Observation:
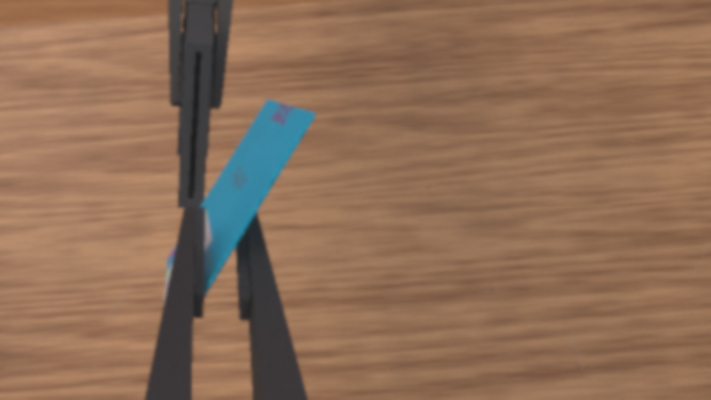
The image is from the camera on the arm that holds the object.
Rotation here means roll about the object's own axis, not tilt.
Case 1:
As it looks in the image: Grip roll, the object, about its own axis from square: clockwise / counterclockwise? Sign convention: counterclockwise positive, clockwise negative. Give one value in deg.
-30.9
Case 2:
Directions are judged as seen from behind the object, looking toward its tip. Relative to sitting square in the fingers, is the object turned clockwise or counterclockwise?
clockwise
